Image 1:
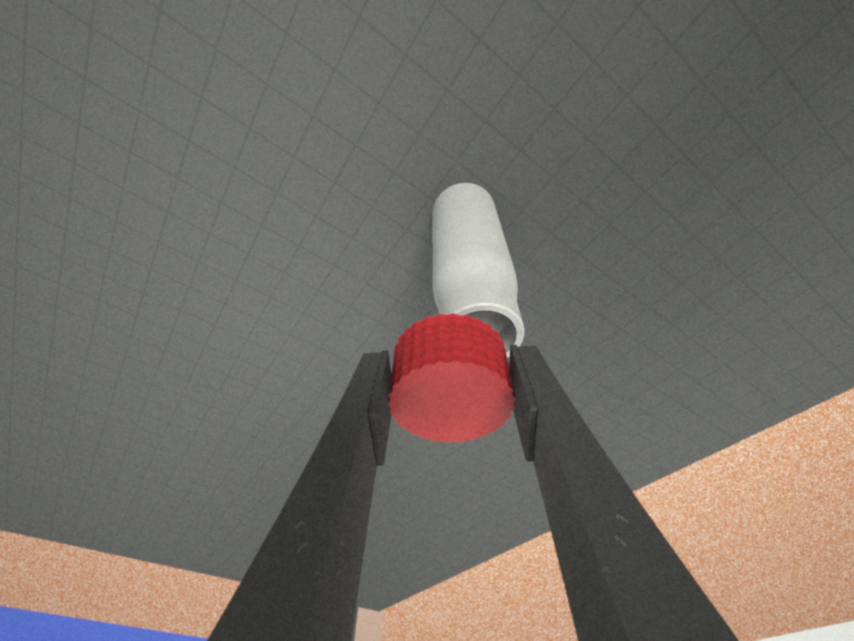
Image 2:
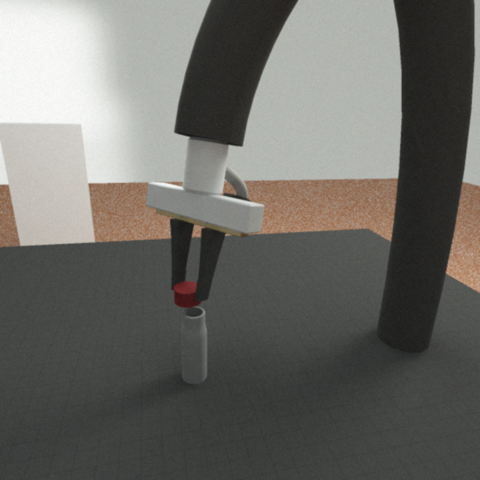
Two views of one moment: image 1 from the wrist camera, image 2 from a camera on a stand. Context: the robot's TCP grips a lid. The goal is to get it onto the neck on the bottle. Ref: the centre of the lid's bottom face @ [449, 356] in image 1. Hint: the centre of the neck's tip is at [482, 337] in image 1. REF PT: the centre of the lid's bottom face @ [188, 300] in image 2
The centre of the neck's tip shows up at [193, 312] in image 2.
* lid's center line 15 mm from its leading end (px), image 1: [451, 400]
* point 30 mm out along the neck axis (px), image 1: [494, 422]
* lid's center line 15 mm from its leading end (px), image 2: [187, 288]
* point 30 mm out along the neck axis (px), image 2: [193, 287]
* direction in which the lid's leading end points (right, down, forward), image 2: [-0.02, 0.94, 0.35]
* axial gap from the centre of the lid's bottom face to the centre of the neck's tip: 0.9 cm
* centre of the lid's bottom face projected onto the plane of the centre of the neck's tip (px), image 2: [188, 308]
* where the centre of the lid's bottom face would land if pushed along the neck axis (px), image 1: [448, 334]
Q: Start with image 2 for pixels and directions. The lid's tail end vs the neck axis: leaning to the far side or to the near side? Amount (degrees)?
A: 0 deg
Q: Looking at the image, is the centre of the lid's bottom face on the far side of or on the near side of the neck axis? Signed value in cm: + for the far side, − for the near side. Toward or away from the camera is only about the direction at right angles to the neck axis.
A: 0.8
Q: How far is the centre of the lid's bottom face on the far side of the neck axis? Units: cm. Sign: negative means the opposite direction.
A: 0.8
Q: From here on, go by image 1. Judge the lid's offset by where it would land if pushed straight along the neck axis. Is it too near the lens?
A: Yes
